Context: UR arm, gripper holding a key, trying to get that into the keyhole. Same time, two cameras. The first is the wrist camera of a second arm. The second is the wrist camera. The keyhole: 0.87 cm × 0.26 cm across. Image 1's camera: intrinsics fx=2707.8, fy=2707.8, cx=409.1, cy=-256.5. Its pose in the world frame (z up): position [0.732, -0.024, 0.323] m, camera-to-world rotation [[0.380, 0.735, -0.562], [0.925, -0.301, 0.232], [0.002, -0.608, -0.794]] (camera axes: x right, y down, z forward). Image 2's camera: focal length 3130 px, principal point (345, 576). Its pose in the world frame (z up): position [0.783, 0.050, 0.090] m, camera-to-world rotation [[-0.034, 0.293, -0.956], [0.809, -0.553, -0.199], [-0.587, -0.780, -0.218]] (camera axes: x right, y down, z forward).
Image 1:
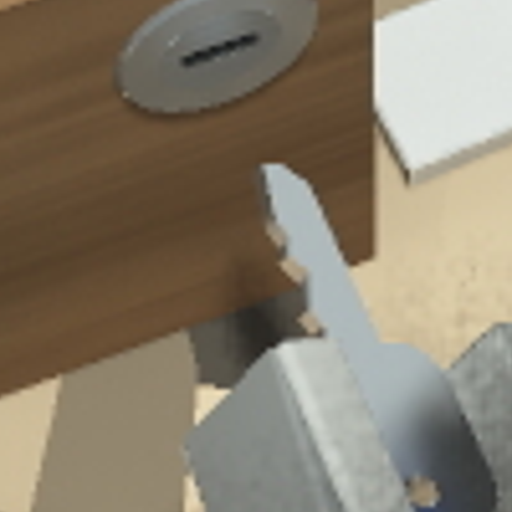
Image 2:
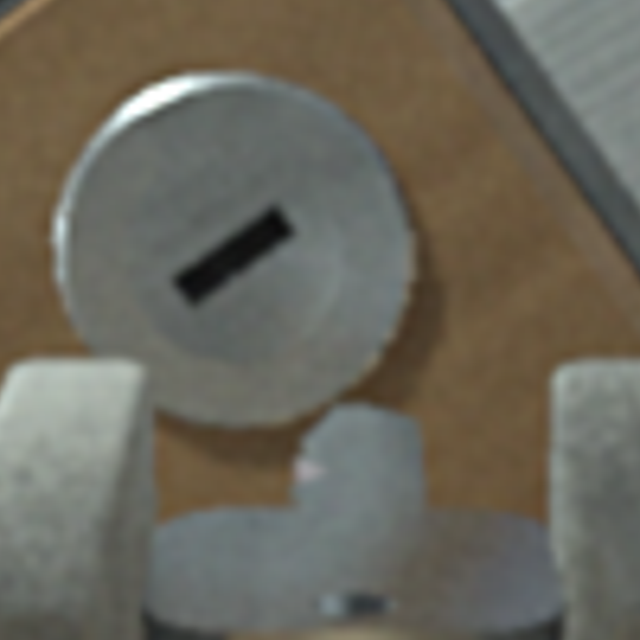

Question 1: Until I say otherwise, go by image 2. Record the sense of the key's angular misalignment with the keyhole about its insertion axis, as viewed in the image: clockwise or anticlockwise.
clockwise

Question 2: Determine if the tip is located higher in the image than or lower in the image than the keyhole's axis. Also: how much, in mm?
9 mm lower

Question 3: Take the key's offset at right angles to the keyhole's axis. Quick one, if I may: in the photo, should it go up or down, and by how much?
Up, 9 mm

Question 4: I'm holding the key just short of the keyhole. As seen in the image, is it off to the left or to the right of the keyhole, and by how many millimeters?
To the right, 8 mm

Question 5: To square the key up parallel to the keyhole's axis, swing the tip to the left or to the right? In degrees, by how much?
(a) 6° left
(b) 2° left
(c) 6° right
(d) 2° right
d

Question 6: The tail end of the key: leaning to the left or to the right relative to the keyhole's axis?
Right

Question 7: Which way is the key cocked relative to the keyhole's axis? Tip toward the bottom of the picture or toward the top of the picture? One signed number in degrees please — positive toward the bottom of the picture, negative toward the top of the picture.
-1
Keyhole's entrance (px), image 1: (220, 49)
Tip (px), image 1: (265, 168)
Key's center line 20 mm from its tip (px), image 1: (334, 323)
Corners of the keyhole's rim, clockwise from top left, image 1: (181, 56), (256, 30), (257, 43), (183, 69)
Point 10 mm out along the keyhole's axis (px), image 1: (251, 124)
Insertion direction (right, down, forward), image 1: [-0.38, -0.73, 0.56]
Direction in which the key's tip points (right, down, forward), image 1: [-0.40, -0.75, 0.53]
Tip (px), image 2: (352, 424)
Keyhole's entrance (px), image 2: (234, 256)
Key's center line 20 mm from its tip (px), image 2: (352, 515)
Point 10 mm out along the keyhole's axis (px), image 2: (222, 287)
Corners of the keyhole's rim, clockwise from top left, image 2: (168, 278), (276, 201), (299, 233), (192, 310)
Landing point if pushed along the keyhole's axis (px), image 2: (356, 389)
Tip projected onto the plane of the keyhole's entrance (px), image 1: (236, 100)

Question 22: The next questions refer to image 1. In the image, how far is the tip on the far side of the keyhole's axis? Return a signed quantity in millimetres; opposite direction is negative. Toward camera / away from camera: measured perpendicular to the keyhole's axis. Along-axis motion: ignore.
12
